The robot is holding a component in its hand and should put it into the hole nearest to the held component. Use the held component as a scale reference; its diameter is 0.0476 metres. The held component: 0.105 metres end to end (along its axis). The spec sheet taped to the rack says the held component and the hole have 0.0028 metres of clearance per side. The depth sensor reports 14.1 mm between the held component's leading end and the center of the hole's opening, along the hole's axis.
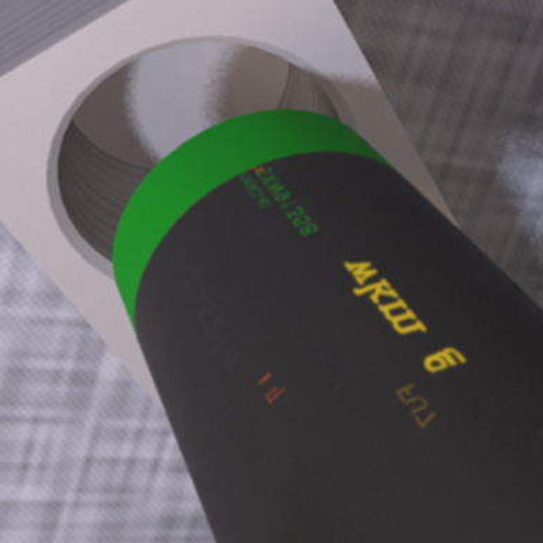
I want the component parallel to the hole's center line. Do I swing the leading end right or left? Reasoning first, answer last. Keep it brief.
Leading end at (247, 228)
50 mm back along its center line: (438, 514)
If it were straight, that would be at (346, 524)
The difference has a component of 93.4 px right
At about 9.43 px/mm, that's 93.4 / 9.43 = 9.9 mm
Its tail end leans asin(9.9 / 50) = 11° that way, so its leading end points left
Final answer: Right
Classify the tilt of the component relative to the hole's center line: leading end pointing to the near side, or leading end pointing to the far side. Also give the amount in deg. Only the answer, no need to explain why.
Near side, 4°
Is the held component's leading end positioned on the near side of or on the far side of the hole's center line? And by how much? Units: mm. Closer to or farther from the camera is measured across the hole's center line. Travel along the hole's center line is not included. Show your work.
Leading end at (247, 228), hole at (202, 177)
Gap along the axis ≈ 14.1 mm
Pushed straight in, it lands at (230, 178)
Its miss has a component of 8.5 px to the far side
Scale that way ≈ 4.52 px/mm
Offset = 8.5 / 4.52 = 1.9 mm
Final answer: Far side, 1.9 mm
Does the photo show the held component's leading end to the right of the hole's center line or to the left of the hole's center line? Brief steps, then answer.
Leading end at (247, 228), hole at (202, 177)
Gap along the axis ≈ 14.1 mm
Pushed straight in, it lands at (230, 178)
Its miss has a component of 26.8 px right
Scale that way ≈ 5.53 px/mm
Offset = 26.8 / 5.53 = 4.8 mm
Final answer: Right
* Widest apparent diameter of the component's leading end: 262 px
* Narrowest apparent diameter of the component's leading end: 193 px
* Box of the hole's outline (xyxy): [57, 47, 349, 289]
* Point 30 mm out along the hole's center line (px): (235, 296)
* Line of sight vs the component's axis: 46°
